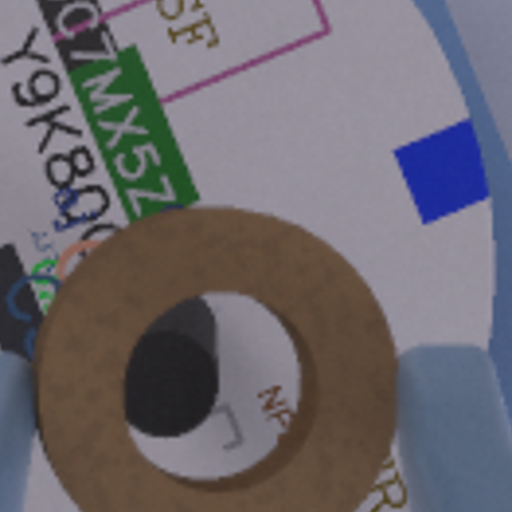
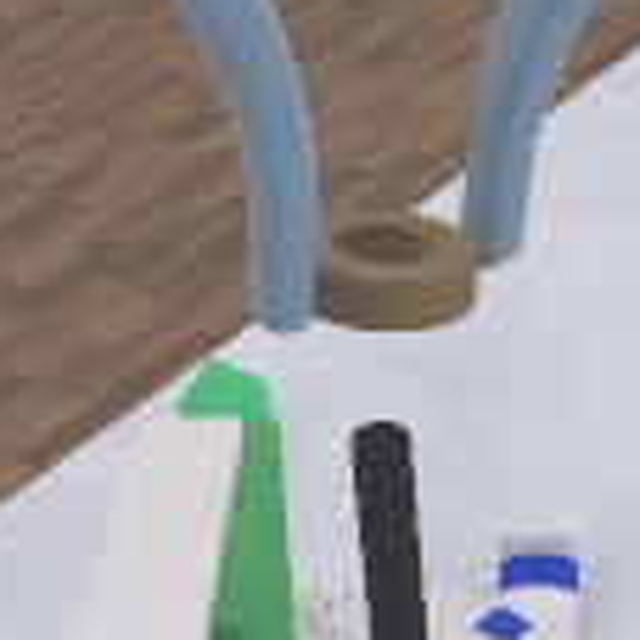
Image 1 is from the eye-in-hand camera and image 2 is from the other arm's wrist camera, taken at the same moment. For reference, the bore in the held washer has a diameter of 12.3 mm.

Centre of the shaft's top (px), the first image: (165, 384)
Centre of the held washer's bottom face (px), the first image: (205, 382)
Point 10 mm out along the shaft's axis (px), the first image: (162, 399)
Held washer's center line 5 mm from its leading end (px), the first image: (217, 390)
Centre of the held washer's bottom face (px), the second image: (381, 295)
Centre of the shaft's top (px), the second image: (380, 437)
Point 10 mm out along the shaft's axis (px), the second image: (373, 365)
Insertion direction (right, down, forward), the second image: [0.05, 0.83, 0.55]
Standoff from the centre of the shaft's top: 17.8 mm
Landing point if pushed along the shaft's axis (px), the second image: (393, 423)
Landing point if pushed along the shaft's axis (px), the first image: (206, 357)

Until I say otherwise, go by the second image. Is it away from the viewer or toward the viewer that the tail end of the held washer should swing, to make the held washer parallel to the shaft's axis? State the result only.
Toward

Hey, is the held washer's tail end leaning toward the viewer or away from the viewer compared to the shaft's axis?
Away

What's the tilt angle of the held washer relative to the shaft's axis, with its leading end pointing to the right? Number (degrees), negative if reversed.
-7

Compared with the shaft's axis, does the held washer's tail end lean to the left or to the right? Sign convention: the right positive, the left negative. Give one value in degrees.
7

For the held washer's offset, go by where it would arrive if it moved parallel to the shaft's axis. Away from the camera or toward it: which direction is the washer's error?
Away from the camera.

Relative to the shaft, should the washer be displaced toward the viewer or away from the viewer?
Toward the viewer

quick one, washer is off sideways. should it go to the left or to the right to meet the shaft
to the left

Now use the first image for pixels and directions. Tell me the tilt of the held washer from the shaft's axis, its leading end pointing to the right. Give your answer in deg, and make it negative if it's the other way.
-9

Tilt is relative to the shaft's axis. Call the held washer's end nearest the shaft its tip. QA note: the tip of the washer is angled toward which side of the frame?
Left
